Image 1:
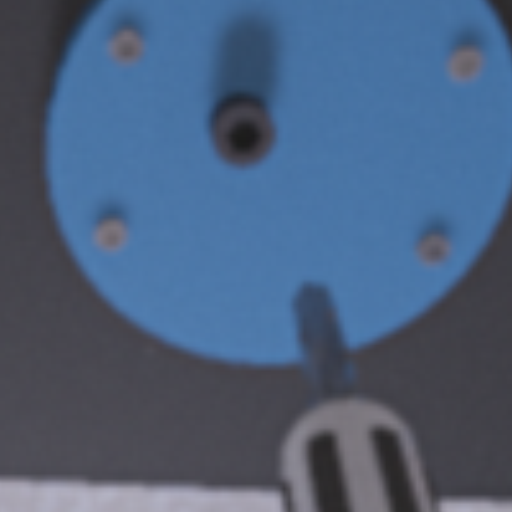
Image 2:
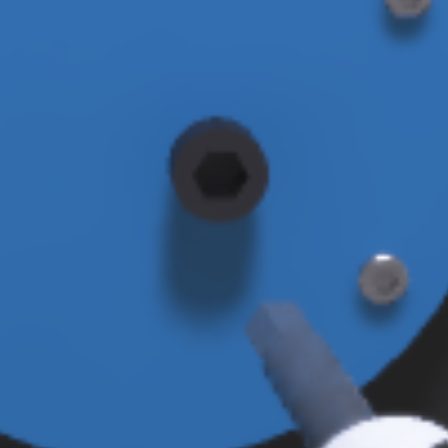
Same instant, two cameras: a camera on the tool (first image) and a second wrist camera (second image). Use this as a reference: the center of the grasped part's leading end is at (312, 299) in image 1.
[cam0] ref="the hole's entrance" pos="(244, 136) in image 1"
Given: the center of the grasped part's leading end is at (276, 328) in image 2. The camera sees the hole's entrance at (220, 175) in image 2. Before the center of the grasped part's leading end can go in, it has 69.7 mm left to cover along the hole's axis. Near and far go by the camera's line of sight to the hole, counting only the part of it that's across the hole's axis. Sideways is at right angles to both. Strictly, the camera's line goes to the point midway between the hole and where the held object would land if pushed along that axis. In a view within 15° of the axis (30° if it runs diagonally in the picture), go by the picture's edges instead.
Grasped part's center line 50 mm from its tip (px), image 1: (350, 467)
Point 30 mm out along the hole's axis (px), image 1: (266, 198)
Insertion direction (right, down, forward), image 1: [0.01, -0.47, 0.88]
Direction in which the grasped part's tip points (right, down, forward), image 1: [0.07, -0.44, 0.89]
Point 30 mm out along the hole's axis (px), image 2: (246, 231)
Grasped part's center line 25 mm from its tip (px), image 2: (329, 413)
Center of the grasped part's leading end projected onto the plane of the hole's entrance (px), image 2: (209, 178)
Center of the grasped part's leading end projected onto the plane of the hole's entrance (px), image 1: (251, 135)
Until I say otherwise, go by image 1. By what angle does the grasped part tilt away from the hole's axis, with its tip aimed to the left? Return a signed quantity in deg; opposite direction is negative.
-3
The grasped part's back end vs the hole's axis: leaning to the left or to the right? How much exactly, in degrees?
Left, 3 degrees
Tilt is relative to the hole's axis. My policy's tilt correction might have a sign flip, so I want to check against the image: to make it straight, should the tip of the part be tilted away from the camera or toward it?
The tip should be tilted toward the camera.
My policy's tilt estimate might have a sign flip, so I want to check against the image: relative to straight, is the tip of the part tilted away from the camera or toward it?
The tip is tilted away from the camera.
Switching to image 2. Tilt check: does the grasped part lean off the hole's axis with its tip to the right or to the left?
Left
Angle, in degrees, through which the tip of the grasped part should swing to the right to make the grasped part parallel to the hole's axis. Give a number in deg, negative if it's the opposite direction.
4
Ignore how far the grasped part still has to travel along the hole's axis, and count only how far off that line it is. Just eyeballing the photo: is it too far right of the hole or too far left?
It's too far left.
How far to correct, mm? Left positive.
-1 mm
